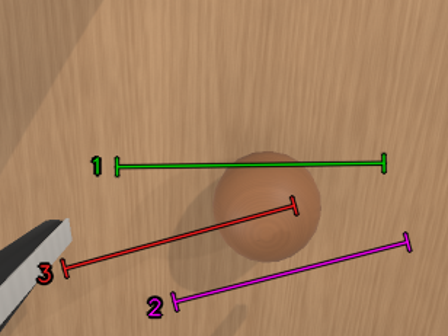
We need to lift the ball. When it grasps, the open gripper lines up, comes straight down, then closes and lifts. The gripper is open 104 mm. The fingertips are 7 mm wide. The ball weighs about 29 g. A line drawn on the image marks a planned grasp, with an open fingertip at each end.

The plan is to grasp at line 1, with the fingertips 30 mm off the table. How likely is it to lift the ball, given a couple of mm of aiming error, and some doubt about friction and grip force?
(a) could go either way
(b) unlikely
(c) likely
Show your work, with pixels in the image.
Open fingertips: (117, 166) and (383, 163)
Way in: clear.
The fingers overlap it by 7 mm from their tips.
They only catch its edge, so the first finger pushes it aside.
Answer: b
